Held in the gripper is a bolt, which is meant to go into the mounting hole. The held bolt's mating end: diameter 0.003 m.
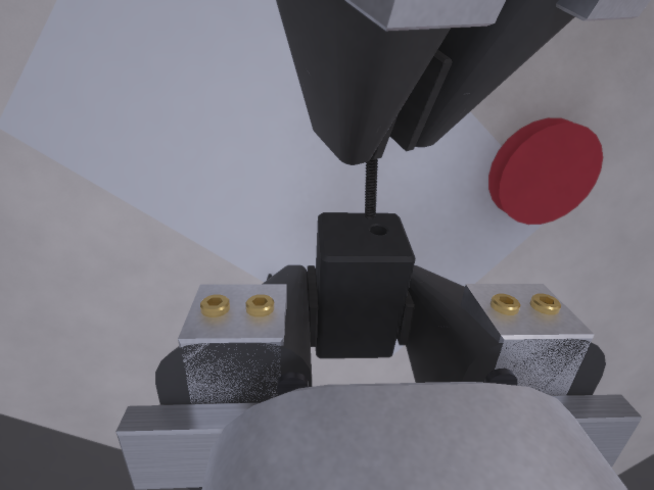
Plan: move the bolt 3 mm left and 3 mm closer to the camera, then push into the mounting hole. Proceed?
No. That move goes the wrong way. Tilt the bolt's rear end 5.2° right, pivoting on its leading end. Shift the bolt 3 mm right and 3 mm closer to the camera. Then guide it straight in.
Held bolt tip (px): x=370, y=216
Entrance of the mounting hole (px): x=378, y=229
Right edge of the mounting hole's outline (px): x=387, y=230
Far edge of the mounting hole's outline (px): x=379, y=224
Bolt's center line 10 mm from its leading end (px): x=371, y=180
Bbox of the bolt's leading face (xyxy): [364, 213, 375, 219]
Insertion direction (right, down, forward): [-0.05, 0.80, 0.59]
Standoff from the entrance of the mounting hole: 2 mm
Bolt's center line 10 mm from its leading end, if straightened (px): x=375, y=181
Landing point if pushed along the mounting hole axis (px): x=369, y=222
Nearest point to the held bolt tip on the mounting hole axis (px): x=379, y=223
